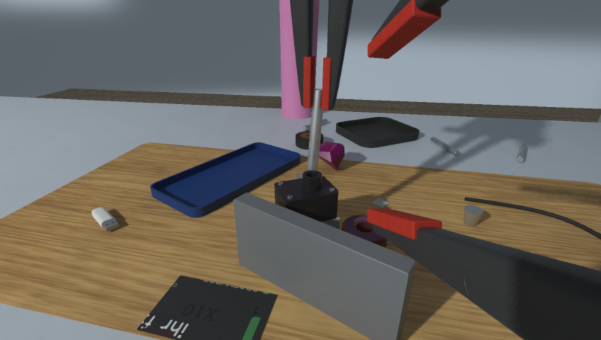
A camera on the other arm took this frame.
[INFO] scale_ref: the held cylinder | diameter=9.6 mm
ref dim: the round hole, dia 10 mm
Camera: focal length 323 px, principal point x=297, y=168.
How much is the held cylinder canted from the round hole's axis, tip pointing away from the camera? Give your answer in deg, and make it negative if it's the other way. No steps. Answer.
-4.8
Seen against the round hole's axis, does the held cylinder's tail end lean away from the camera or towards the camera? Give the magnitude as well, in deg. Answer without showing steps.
Away, 4.8 degrees
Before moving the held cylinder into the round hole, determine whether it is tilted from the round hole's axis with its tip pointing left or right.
Left
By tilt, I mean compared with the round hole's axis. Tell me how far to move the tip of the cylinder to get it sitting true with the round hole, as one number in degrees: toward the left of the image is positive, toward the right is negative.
-3.4°
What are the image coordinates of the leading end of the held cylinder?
x=312, y=169
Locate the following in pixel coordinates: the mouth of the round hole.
x=312, y=174
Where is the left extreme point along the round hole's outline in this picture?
x=306, y=174
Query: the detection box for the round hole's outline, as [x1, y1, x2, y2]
[306, 171, 317, 176]
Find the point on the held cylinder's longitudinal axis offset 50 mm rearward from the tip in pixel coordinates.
x=317, y=113
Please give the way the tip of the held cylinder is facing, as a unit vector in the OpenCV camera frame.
[-0.07, 0.94, 0.34]
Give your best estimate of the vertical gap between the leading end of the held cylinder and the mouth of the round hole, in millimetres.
5 mm
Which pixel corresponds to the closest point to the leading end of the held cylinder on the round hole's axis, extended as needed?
x=312, y=169
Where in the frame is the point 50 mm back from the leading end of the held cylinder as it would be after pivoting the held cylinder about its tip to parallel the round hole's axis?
x=313, y=114
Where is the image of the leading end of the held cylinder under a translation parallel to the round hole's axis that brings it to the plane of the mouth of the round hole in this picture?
x=312, y=174
